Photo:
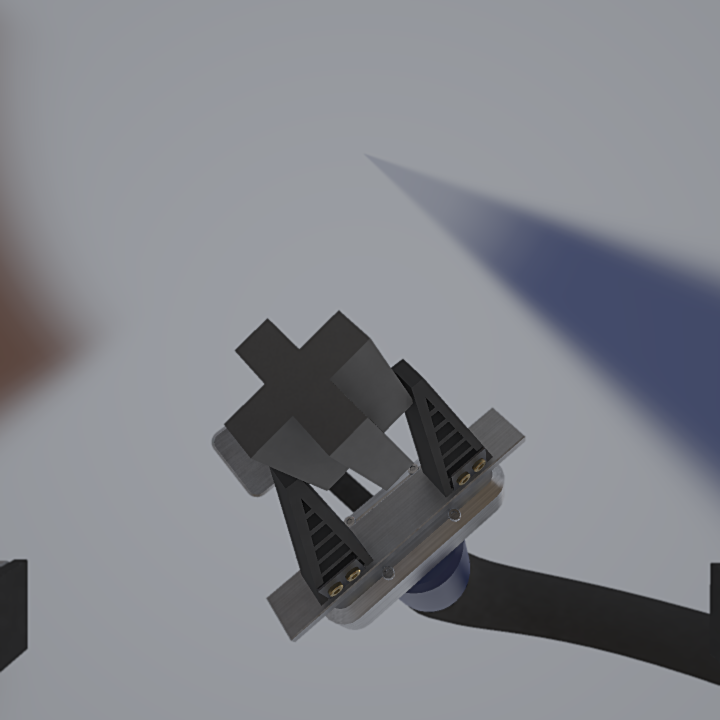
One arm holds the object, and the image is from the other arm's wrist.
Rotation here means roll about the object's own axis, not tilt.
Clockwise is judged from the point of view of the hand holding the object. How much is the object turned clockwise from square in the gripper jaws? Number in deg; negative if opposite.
3
